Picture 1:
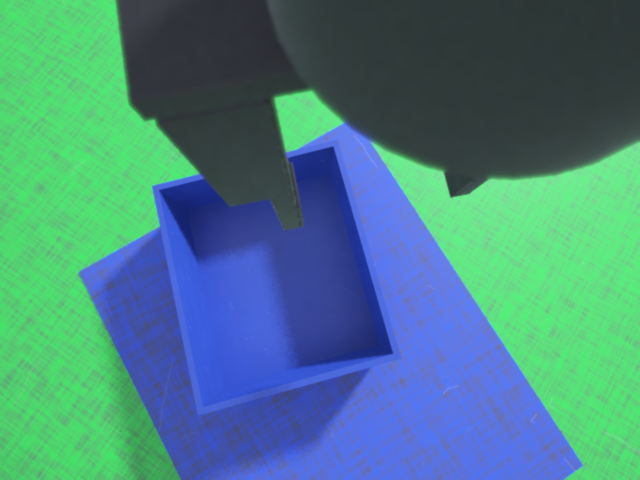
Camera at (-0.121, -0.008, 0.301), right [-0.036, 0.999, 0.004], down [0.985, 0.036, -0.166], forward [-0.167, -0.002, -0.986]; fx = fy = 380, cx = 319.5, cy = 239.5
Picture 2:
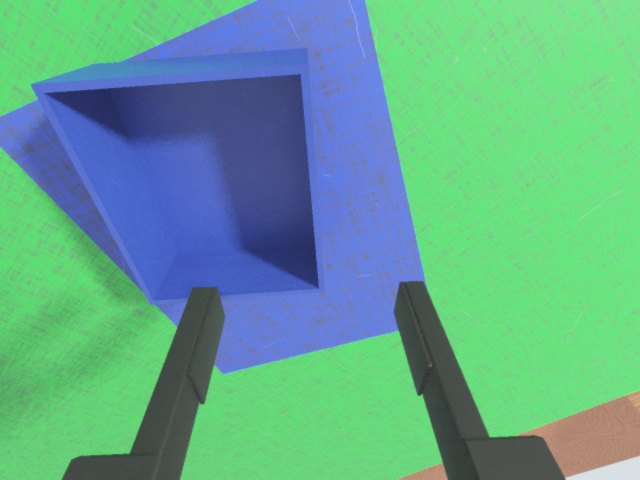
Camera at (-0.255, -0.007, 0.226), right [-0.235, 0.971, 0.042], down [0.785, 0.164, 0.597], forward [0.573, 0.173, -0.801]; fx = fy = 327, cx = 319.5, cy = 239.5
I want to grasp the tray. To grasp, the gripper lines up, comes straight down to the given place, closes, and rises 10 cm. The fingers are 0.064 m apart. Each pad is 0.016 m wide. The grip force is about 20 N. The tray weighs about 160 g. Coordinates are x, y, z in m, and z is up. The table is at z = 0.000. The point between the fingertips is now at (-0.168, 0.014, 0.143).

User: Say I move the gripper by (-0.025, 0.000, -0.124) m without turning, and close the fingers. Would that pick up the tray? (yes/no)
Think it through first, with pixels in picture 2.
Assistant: Open fingertips: (264, 127) and (366, 126)
Their height above the table: 0.019 m
Way in: clear.
The fingers overlap it by 0.039 m from their tips.
Width at the pads: 0.004 m
Once gripped, the pads press on it head-on.
Weight: about 160 g
Center of mass: (223, 183), 0.070 m horizontally from the middle of where it's gripped
The pads can hold that.
Answer: yes
